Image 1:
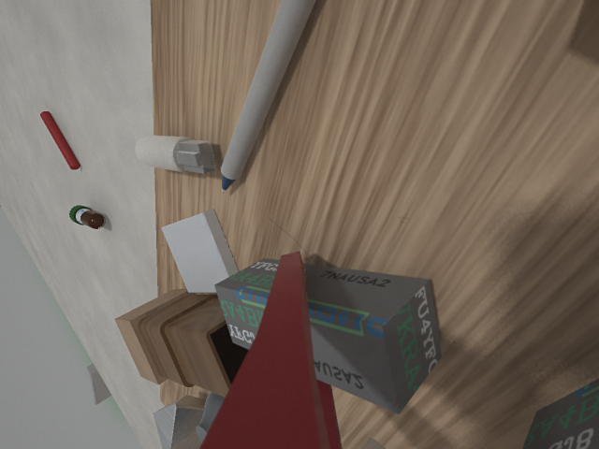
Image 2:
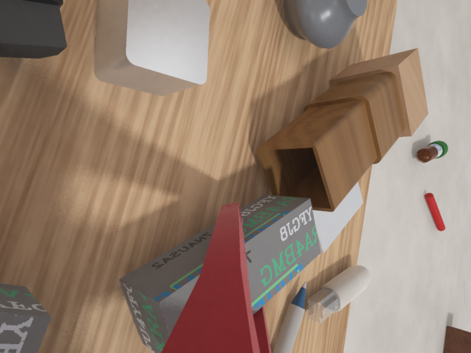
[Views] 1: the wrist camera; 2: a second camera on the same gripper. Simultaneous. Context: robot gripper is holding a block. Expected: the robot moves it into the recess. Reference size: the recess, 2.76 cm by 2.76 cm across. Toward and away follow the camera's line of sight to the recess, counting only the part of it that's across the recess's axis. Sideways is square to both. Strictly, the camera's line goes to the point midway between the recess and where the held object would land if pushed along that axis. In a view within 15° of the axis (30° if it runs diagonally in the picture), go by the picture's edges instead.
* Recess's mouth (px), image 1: [250, 346]
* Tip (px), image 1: [248, 298]
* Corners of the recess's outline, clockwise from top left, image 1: [209, 334], [263, 300], [286, 357], [236, 398]
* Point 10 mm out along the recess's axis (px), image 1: [264, 349]
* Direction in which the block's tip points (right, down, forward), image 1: [-0.70, -0.01, 0.72]
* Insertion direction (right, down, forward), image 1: [-0.64, 0.16, 0.75]
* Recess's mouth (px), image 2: [293, 178]
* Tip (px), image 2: [291, 222]
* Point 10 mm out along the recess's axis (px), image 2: [280, 191]
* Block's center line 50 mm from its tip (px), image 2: [206, 284]
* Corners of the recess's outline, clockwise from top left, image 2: [258, 150], [312, 147], [331, 208], [278, 203]
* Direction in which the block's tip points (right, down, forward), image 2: [0.69, -0.34, 0.64]
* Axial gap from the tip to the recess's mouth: 5 mm
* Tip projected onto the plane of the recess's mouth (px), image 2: [298, 215]
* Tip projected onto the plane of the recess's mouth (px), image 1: [241, 299]

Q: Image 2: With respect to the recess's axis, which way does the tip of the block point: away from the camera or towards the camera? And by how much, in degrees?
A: Away, 7°

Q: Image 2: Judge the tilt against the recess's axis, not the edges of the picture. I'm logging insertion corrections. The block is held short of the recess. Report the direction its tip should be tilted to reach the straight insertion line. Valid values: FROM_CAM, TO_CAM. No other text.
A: TO_CAM

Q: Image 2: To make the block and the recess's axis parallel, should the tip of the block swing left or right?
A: Left

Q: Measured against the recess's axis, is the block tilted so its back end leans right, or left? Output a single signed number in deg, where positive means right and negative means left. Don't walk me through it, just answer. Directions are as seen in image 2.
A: -8

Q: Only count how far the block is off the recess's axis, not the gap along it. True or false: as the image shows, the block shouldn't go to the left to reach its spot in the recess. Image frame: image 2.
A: False

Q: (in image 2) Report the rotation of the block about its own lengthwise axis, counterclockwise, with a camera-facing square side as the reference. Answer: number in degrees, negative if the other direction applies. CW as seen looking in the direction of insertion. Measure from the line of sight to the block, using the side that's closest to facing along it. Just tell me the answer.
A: -34

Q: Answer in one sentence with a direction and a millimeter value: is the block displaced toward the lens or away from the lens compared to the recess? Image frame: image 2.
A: It is displaced 15 mm away from the lens.

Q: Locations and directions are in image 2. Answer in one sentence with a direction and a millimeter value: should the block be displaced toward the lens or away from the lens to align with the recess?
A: It should be displaced 15 mm toward the lens.
